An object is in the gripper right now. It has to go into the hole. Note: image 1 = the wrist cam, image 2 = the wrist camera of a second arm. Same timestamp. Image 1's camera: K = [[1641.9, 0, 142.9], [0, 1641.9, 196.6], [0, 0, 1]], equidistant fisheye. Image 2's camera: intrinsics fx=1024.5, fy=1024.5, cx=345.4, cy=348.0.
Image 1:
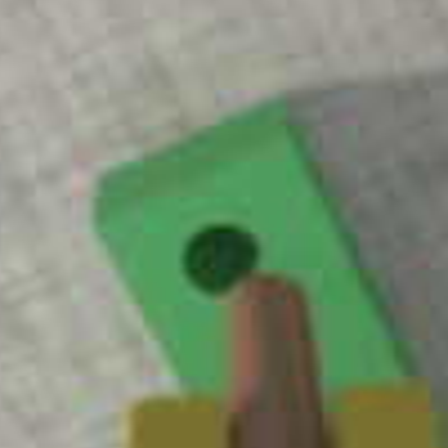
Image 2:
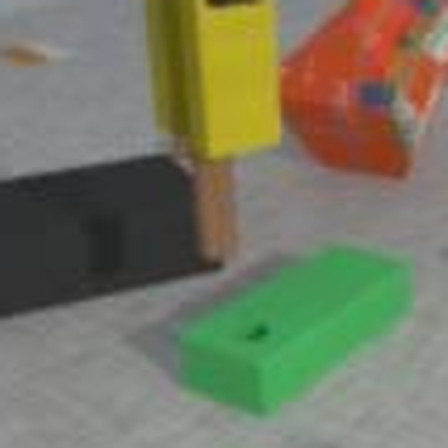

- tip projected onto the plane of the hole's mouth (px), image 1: (257, 225)
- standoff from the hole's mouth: 20 mm
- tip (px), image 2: (219, 253)
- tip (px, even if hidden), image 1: (266, 307)
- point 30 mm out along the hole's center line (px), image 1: (229, 397)
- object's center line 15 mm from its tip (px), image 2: (213, 190)
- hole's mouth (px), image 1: (222, 260)
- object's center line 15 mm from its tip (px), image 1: (273, 383)
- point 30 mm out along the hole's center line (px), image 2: (240, 212)
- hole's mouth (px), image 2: (249, 331)
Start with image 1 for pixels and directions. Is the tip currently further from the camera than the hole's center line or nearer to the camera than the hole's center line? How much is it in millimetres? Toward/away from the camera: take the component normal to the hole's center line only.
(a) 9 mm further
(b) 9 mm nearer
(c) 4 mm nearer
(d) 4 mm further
c
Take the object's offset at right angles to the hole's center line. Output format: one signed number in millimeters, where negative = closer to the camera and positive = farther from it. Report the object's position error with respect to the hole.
-4
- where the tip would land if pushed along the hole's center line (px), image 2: (225, 329)
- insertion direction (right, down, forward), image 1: [0.02, -0.41, 0.91]
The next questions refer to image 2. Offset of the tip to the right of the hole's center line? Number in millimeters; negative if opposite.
-6
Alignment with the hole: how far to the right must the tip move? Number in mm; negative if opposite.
6
